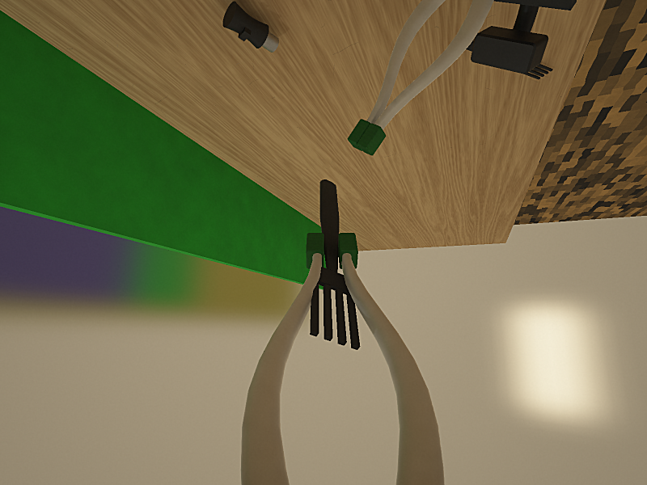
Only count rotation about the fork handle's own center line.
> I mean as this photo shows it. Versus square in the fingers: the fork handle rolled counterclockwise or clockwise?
Clockwise
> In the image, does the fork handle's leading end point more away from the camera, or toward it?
Away
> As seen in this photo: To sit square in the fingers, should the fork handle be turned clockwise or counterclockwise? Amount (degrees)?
Counterclockwise, 26°
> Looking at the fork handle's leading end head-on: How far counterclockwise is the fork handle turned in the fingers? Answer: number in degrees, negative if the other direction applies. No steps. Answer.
26
